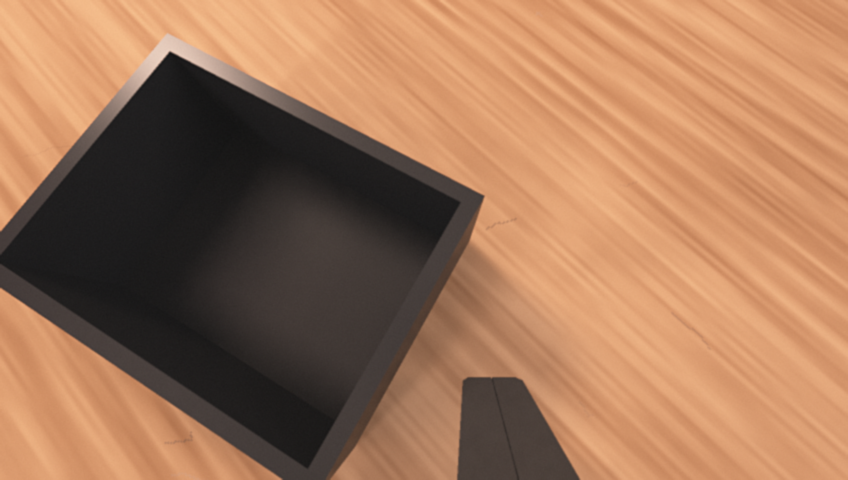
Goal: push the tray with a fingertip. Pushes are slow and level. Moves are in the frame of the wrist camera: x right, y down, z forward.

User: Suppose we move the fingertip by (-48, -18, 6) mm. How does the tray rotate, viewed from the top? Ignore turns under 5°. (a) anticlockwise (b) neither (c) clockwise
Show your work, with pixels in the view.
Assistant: The push goes from (491, 384) to (292, 302).
In the view, it goes mostly left.
The center of mass is at (272, 255). Projected to the push's height, it's at (253, 244).
The push's line passes below the center of mass.
Pushing left, below the center of mass, turns it clockwise.
Answer: c

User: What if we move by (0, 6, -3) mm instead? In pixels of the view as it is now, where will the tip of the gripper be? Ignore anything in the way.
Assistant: (493, 415)

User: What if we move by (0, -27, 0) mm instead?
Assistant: (491, 268)
